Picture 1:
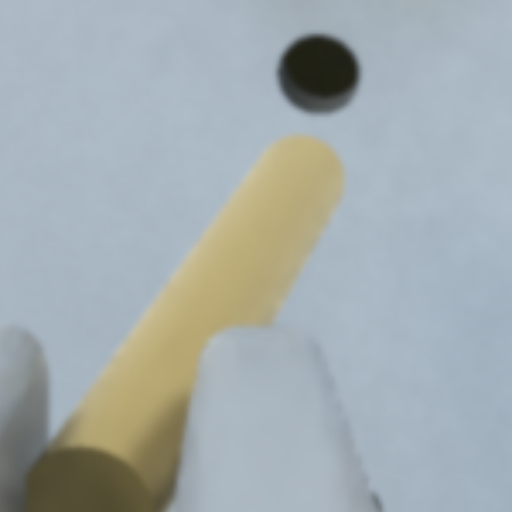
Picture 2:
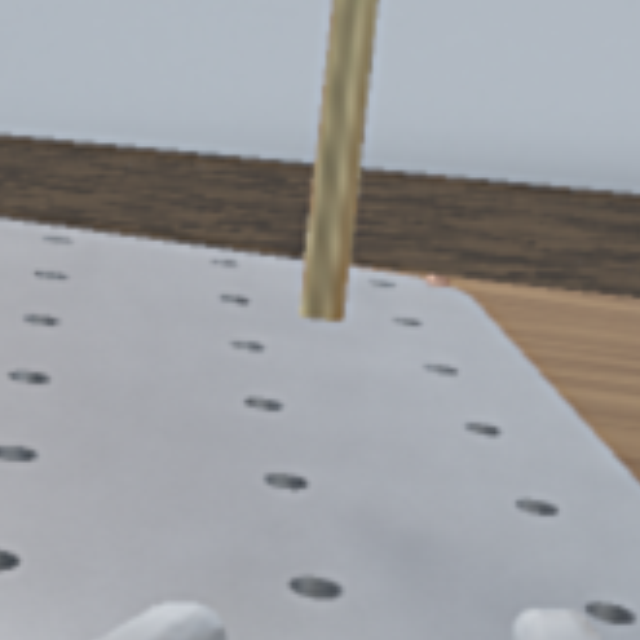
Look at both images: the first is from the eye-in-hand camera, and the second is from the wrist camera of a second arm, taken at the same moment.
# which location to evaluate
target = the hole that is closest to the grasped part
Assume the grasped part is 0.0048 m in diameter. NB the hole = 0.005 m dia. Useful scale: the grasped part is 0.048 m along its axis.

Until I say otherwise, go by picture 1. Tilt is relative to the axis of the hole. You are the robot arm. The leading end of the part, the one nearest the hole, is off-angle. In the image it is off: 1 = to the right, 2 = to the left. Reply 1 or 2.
1
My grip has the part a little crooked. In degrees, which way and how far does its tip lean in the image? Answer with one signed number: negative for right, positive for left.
-4°
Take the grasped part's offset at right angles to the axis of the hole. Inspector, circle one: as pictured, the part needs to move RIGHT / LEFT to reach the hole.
Left
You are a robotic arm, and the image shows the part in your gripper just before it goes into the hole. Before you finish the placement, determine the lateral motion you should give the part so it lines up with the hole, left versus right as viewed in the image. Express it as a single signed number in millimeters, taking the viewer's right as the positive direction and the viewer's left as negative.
-0.9 mm
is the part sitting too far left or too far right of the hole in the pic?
too far right
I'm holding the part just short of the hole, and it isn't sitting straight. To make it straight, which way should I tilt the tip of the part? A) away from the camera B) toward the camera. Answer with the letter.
B
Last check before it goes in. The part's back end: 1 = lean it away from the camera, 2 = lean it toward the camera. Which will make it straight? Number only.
1
